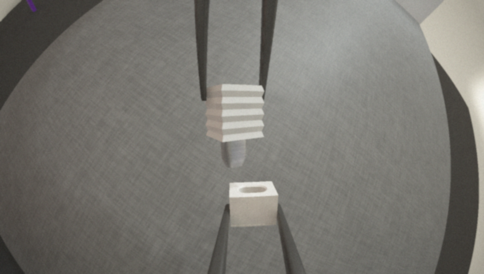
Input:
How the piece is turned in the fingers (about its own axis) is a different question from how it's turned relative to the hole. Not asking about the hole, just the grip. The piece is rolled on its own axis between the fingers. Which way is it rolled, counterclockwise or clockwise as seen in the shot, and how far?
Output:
Counterclockwise, 26.0°
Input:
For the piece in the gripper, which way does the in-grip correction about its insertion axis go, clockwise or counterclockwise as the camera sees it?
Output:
clockwise
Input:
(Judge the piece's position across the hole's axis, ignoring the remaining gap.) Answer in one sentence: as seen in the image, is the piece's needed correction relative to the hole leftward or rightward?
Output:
Its needed correction is rightward.
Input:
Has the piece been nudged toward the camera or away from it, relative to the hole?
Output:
Away from it
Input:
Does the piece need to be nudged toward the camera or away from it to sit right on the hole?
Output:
Toward it
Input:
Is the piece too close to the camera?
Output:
No.
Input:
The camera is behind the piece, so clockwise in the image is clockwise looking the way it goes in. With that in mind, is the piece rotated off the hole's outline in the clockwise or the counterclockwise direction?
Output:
It's rotated off in the counterclockwise direction.
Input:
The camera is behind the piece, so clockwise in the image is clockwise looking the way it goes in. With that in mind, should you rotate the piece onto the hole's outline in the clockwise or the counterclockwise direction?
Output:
Rotate it in the clockwise direction.
